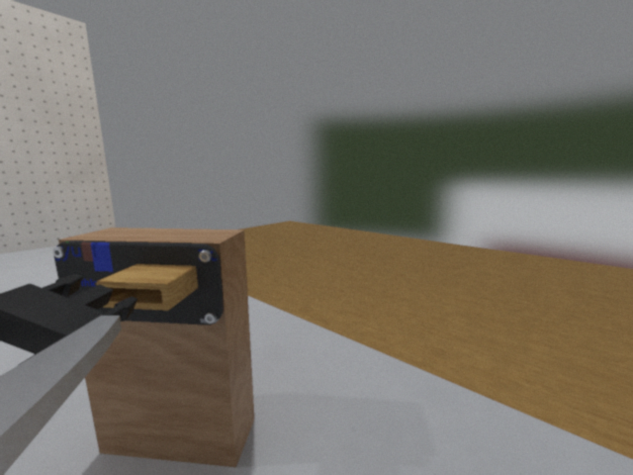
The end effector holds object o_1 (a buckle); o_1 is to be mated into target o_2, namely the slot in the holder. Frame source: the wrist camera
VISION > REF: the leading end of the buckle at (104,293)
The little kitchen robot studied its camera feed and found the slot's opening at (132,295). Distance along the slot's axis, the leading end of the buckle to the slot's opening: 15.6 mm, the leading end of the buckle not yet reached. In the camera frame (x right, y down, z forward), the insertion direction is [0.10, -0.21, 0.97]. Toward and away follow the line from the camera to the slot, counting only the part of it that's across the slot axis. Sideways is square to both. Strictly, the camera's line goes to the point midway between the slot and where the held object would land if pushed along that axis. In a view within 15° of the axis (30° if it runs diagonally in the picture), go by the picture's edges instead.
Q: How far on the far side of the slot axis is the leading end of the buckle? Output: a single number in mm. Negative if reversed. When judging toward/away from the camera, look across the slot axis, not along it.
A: -4.7

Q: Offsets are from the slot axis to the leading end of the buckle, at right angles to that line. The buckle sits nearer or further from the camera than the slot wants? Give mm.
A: Nearer, 4.7 mm.

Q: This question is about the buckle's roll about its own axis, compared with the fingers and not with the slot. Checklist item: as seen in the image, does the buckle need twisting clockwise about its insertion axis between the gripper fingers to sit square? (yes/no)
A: No

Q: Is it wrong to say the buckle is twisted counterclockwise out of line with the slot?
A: Yes

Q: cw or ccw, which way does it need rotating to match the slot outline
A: ccw

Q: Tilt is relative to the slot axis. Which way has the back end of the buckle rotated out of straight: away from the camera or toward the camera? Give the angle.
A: Toward the camera, 7°

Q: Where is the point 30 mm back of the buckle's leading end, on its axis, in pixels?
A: (32,331)

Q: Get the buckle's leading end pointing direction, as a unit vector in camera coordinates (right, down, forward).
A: [-0.01, -0.18, 0.98]

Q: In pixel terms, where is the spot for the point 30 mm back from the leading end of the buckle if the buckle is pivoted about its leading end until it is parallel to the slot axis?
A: (21,334)
